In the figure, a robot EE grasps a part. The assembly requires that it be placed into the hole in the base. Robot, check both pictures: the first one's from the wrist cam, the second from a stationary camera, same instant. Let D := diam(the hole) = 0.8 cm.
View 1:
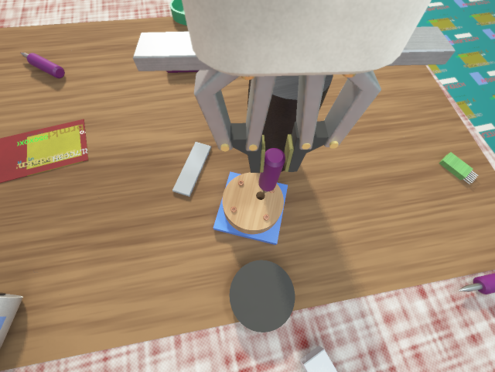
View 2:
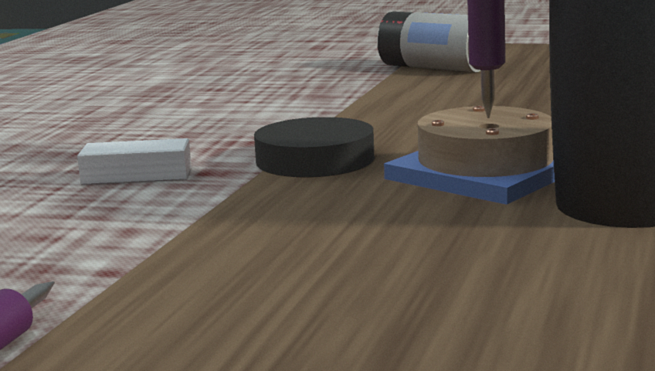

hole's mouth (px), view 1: x=260, y=195
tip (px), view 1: x=264, y=193
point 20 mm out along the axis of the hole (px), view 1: x=262, y=186
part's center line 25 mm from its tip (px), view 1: x=267, y=181
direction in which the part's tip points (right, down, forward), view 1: [-0.04, 0.39, 0.92]
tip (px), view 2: x=488, y=118
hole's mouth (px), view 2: x=489, y=126
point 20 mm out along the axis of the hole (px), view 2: x=489, y=76
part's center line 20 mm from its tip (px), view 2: x=487, y=67
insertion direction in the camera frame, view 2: [0.05, 0.95, 0.30]
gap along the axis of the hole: 4.0 mm
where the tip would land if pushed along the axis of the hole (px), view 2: x=488, y=128
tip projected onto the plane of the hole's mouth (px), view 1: x=263, y=194
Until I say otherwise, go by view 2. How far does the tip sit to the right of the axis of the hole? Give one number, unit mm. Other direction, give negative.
-0.3
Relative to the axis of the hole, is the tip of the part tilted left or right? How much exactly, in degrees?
right, 1°
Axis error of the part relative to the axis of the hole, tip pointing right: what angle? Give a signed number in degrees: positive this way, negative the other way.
+1
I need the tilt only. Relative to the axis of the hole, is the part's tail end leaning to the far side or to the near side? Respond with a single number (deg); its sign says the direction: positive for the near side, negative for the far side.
-1
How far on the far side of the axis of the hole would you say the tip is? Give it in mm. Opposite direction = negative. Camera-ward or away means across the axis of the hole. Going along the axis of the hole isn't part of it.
-3.1
